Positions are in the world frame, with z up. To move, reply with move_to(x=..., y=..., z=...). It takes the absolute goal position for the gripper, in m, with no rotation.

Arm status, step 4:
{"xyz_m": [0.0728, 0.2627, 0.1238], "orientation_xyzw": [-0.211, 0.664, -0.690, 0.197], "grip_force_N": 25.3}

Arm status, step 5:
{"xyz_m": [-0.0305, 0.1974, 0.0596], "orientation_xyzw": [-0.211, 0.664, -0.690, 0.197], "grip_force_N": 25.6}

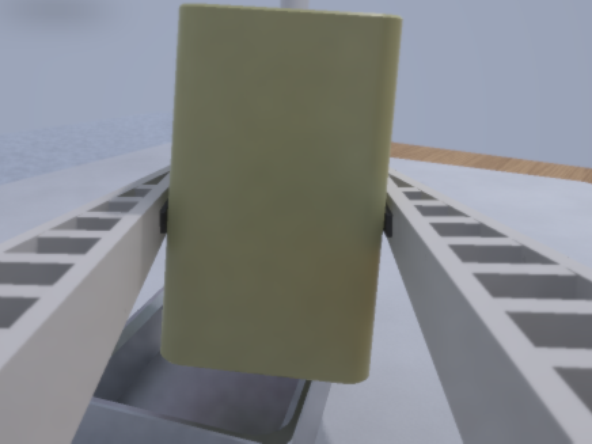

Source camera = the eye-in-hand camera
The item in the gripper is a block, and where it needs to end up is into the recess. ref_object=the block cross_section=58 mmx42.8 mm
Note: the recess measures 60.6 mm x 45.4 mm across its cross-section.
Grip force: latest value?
25.6 N
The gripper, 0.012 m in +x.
move_to(x=-0.0185, y=0.1974, z=0.0596)
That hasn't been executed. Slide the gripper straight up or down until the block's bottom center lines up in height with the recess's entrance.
move_to(x=-0.0305, y=0.1974, z=0.0506)
